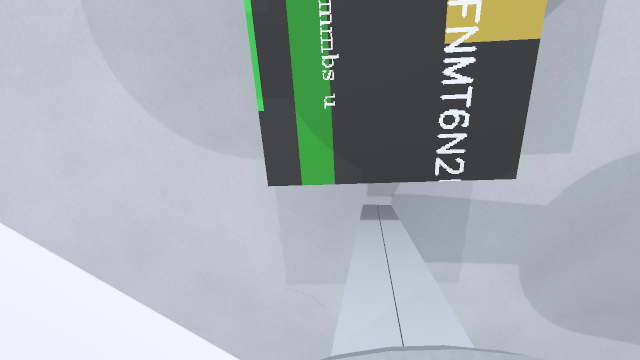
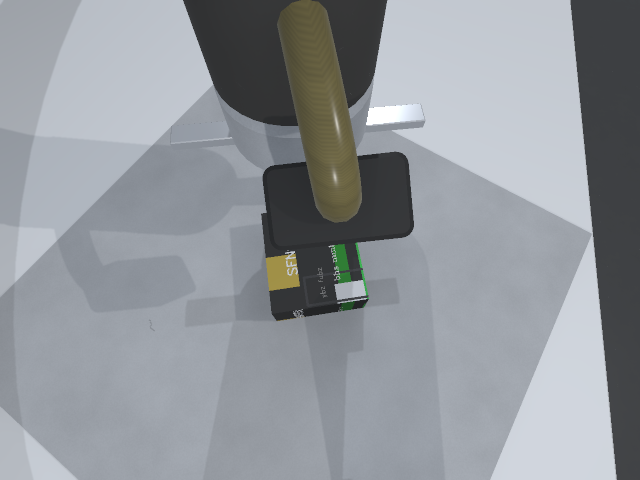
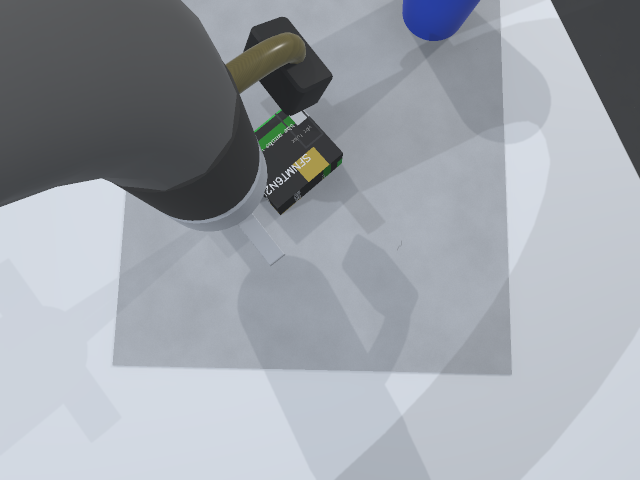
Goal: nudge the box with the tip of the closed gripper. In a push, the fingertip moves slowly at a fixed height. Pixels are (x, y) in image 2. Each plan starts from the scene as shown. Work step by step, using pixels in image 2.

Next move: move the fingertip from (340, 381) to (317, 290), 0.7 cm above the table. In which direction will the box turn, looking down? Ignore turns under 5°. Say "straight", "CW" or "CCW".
Center of mass: (312, 261)
Looking along the push, its line passes 0.1 cm left of the center of mass.
That leaves almost no lever to turn it.
Answer: straight

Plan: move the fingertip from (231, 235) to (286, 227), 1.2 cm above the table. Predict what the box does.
Center of mass: (312, 261)
Looking along the push, its line passes 2.5 cm left of the center of mass.
Pushing on the left turns it clockwise.
Answer: It slides, and turns clockwise by about 20° (seen from above).

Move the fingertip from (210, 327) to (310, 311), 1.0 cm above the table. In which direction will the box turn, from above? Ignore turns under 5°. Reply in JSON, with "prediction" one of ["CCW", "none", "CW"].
Center of mass: (312, 261)
Looking along the push, its line passes 3.0 cm right of the center of mass.
Pushing on the right turns it counterclockwise.
Answer: {"prediction": "CCW"}
